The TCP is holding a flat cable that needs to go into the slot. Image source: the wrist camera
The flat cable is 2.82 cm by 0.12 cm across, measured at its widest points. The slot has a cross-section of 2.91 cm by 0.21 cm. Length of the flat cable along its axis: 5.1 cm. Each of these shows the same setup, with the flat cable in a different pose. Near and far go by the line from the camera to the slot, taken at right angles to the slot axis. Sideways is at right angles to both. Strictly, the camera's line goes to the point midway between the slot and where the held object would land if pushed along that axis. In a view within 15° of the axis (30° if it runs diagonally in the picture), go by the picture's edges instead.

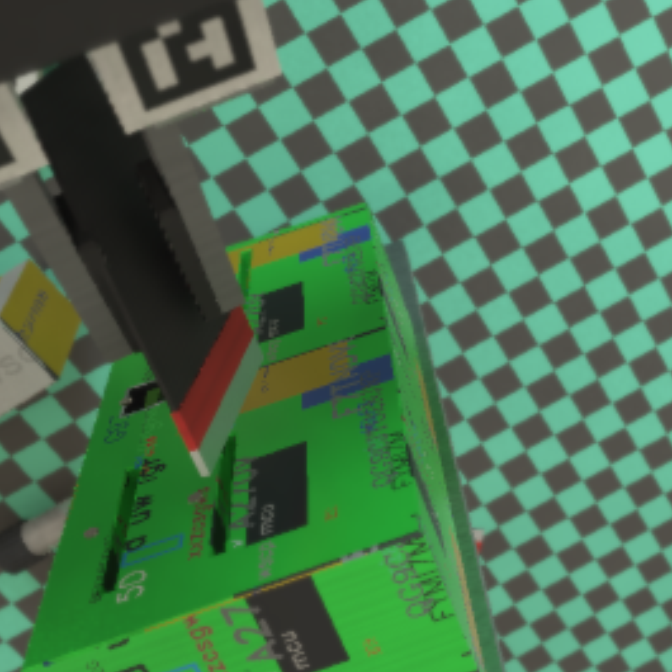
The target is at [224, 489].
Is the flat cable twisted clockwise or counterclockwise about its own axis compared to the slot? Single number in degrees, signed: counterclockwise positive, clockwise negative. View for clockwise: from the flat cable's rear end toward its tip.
-13.1
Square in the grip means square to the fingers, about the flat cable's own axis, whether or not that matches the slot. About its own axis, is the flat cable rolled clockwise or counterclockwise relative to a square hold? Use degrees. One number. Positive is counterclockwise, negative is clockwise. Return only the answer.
-28.1
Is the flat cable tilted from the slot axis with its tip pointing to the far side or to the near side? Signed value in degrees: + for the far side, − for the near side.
0.0
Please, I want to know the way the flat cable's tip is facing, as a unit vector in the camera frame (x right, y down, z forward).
[0.25, 0.86, 0.45]

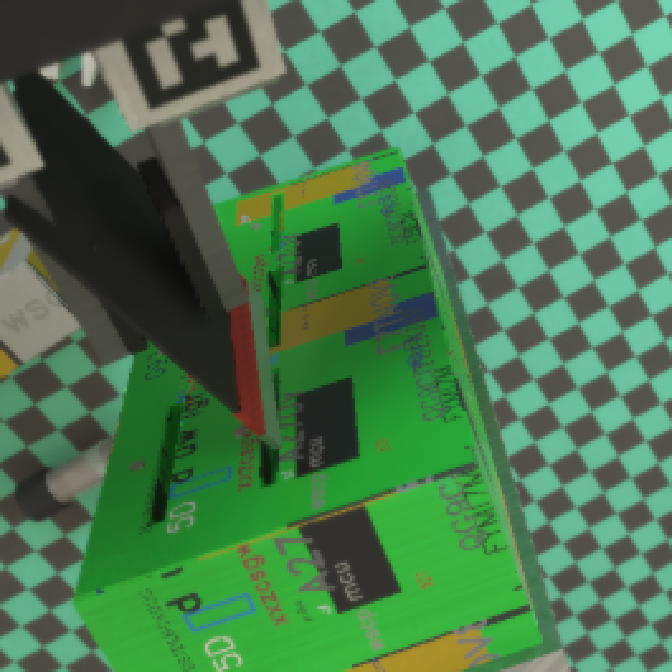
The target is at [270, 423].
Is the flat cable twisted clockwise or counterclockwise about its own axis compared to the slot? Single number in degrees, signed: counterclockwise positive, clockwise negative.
-2.6
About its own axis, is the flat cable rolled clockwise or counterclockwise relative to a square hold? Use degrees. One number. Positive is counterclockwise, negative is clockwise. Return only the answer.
-15.7
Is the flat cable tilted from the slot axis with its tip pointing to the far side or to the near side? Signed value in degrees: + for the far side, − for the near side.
17.7
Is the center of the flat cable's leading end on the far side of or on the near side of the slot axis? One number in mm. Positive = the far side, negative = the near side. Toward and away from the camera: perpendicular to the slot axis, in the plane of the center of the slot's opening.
5
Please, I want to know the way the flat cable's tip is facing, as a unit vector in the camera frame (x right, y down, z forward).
[0.34, 0.57, 0.75]

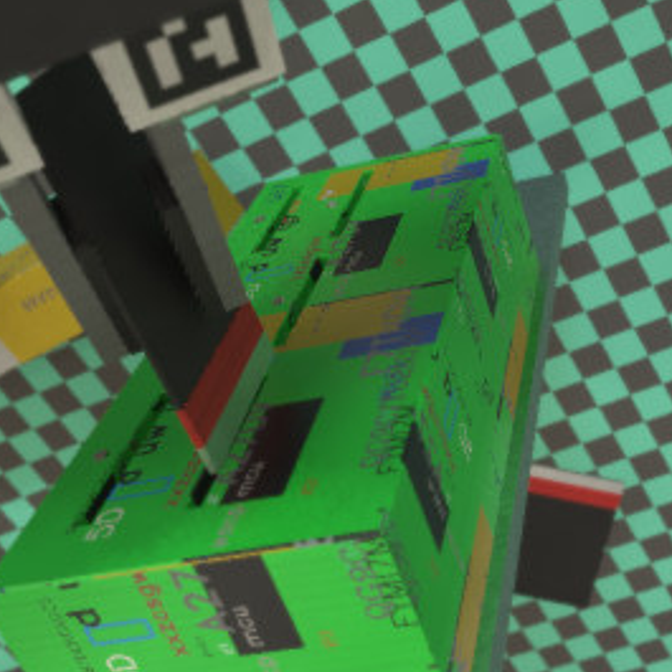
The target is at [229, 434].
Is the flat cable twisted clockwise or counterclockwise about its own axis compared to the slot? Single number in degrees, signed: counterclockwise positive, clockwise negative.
1.8
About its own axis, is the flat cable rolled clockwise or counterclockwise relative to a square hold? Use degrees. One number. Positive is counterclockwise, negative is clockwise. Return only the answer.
-29.7
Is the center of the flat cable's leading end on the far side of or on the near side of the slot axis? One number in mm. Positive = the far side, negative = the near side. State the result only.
5
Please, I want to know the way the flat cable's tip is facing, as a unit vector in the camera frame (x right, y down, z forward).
[0.29, 0.84, 0.45]

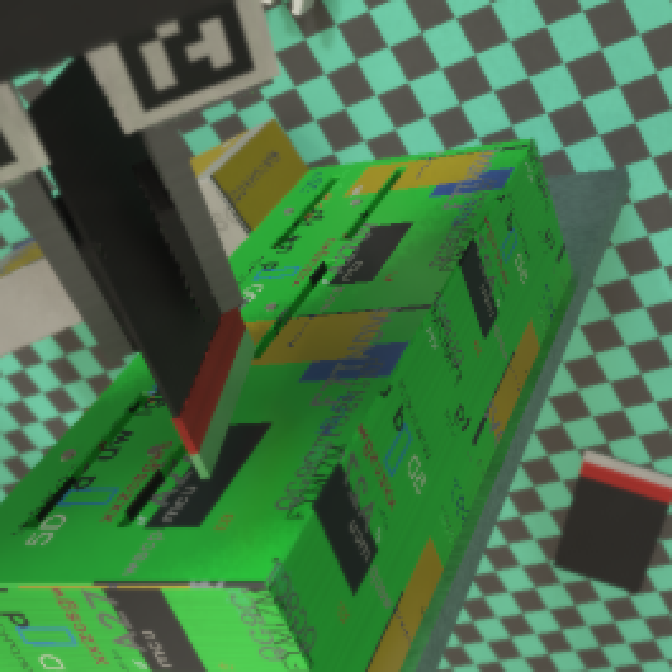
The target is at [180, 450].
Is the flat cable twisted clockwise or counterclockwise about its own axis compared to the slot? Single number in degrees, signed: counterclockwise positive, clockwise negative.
14.5
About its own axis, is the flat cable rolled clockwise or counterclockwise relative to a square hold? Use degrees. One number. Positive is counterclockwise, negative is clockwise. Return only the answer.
-27.4
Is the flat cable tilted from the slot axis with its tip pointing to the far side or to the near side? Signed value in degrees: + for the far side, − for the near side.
3.6
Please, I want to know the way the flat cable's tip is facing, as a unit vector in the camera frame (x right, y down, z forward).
[0.21, 0.83, 0.52]

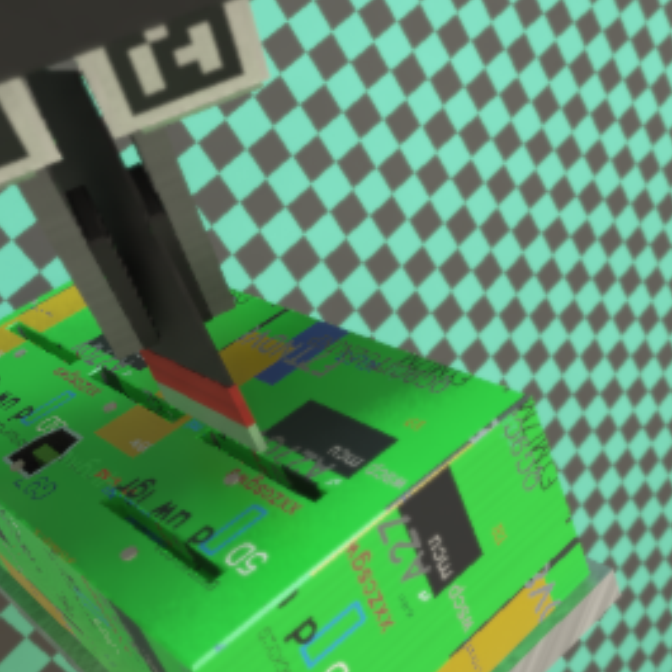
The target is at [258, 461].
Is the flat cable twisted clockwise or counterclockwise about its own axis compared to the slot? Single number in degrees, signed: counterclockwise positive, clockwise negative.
-1.4
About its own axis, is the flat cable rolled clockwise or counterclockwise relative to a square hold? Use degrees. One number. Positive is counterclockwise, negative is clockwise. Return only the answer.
17.1
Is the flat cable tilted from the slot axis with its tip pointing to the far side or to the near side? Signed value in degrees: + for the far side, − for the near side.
-2.5
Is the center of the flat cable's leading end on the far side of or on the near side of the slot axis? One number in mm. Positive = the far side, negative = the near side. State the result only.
11
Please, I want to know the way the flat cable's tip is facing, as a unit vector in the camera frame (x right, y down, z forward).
[0.28, 0.86, 0.43]

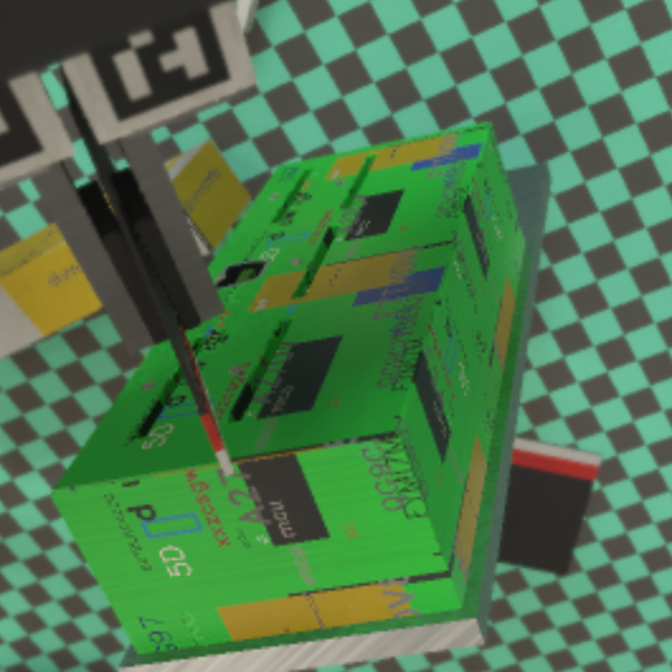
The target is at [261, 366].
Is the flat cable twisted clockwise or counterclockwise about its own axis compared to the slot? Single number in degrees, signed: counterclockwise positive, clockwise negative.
26.9
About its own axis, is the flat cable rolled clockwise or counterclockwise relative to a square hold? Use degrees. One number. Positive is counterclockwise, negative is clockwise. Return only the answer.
-3.7
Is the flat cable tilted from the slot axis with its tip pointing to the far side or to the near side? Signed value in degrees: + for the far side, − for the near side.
6.6
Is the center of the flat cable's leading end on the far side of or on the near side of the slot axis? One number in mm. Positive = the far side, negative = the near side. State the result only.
-17
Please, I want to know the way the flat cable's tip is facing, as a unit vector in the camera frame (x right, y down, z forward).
[0.16, 0.83, 0.53]

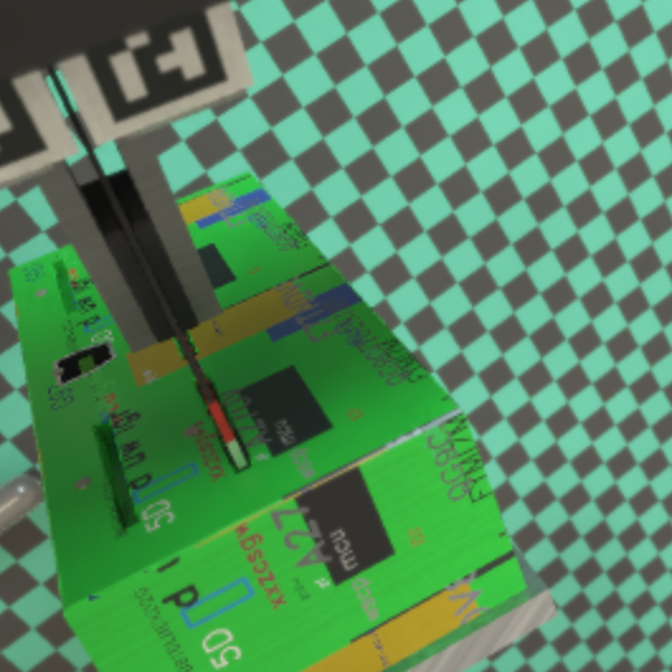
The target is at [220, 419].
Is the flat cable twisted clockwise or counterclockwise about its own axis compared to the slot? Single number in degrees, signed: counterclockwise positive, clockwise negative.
0.0
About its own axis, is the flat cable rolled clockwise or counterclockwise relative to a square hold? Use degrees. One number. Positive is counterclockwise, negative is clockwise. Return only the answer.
0.0
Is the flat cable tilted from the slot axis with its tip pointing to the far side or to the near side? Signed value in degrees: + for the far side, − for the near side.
0.0
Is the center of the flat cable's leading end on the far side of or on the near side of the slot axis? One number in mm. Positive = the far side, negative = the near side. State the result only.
0
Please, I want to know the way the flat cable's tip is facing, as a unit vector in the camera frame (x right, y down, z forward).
[0.24, 0.85, 0.47]

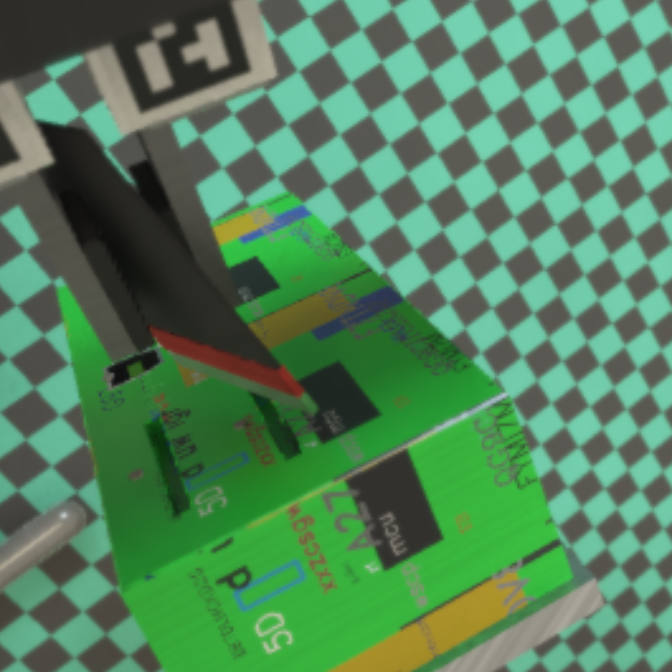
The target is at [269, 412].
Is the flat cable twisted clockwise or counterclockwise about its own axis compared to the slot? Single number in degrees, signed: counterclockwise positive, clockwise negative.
26.0
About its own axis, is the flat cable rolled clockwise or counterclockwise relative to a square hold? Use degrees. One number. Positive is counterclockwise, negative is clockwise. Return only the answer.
27.8
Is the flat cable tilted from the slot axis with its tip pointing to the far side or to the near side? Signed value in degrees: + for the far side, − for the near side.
17.1
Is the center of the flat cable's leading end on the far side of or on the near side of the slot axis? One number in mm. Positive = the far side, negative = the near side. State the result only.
4
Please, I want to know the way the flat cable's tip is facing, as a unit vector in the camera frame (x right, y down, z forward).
[0.32, 0.64, 0.70]
